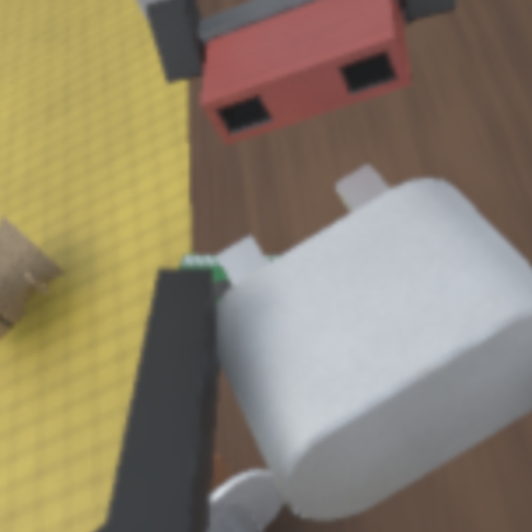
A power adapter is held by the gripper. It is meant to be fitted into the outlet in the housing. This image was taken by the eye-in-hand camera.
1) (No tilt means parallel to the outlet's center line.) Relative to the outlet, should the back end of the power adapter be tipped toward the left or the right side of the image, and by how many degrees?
Toward the left side, 23 degrees
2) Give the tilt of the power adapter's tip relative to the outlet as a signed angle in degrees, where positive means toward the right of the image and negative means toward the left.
-23°
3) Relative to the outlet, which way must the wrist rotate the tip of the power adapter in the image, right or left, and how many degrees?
Right, 23 degrees
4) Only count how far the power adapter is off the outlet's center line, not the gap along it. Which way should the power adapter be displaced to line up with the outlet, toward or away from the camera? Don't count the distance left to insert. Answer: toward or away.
toward
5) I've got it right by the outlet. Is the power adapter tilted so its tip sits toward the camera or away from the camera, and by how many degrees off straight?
Tip away from the camera, 9°
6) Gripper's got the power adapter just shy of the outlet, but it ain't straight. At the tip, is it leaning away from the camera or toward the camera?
Away
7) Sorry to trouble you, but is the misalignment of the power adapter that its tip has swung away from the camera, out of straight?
Yes
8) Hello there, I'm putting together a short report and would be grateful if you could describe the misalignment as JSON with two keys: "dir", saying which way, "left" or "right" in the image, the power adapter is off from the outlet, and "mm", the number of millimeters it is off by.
{"dir": "left", "mm": 1.3}
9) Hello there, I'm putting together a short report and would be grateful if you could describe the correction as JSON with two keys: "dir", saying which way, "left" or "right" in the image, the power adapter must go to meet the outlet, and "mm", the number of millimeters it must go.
{"dir": "right", "mm": 1.3}
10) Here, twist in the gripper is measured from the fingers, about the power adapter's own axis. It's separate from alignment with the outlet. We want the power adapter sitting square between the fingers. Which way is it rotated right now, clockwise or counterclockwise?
Right now it's rotated counterclockwise, by 22°.
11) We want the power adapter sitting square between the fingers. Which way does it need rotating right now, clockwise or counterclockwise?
It needs rotating clockwise, by 22°.
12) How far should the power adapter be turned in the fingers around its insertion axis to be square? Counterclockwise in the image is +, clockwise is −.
-22°
